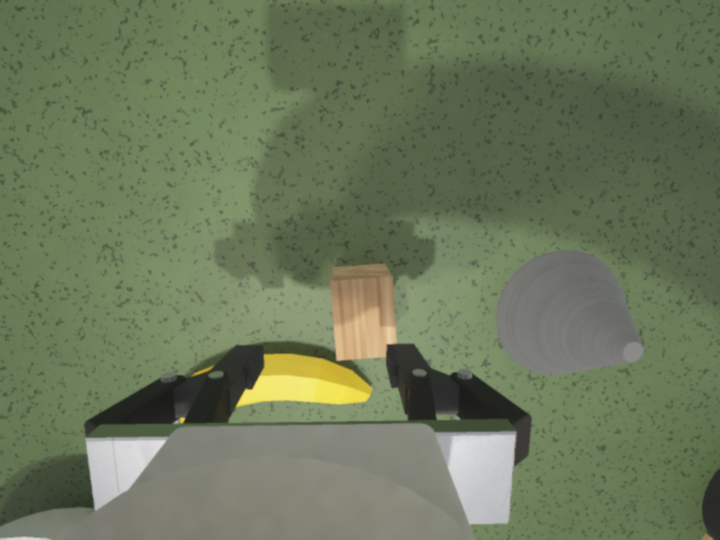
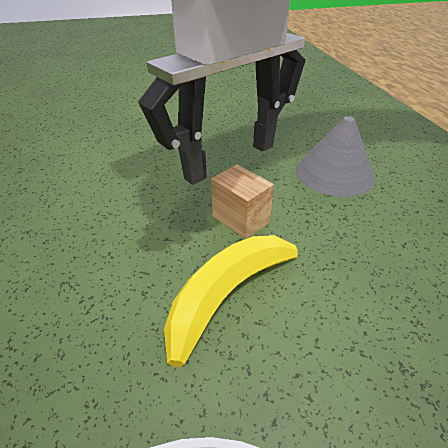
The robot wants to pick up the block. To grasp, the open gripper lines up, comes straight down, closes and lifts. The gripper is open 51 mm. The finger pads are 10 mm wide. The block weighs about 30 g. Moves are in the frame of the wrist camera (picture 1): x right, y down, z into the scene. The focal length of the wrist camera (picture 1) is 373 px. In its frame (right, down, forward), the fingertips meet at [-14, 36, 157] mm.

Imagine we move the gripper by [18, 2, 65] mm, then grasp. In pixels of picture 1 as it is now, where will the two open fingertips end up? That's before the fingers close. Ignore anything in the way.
[322, 333] and [408, 332]

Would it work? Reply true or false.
true

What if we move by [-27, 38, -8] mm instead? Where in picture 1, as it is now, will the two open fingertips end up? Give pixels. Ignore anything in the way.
[190, 456] and [320, 454]

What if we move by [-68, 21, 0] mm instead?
[102, 405] and [225, 403]

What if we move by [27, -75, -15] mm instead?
[326, 166] and [460, 167]

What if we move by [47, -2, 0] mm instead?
[375, 350] and [496, 349]

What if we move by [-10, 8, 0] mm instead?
[240, 373] and [362, 372]

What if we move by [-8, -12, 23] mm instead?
[259, 319] and [365, 318]

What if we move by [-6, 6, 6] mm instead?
[253, 367] and [370, 366]

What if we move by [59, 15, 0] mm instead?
[406, 392] and [526, 390]
